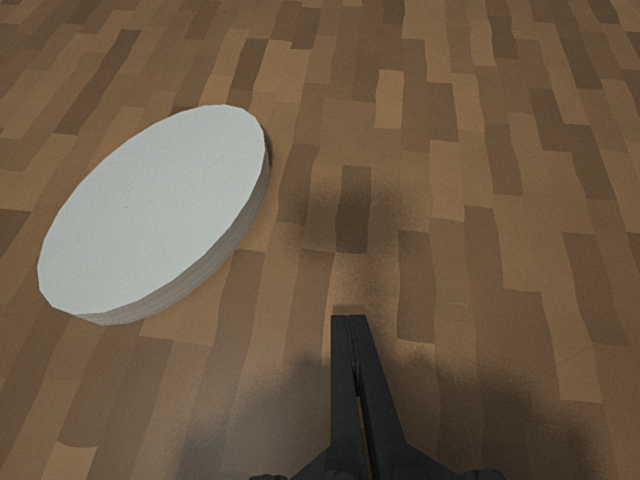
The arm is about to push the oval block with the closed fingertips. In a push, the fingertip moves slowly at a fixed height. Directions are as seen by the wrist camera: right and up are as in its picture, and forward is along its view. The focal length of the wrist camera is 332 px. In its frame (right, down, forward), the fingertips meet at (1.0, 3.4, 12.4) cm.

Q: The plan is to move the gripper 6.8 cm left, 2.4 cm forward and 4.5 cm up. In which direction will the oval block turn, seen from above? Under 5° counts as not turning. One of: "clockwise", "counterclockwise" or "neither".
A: neither

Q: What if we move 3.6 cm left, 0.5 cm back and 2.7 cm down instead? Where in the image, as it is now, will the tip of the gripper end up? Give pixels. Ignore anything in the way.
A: (249, 408)

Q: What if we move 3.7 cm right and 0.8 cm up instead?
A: (447, 309)

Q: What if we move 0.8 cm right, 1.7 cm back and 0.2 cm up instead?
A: (375, 338)
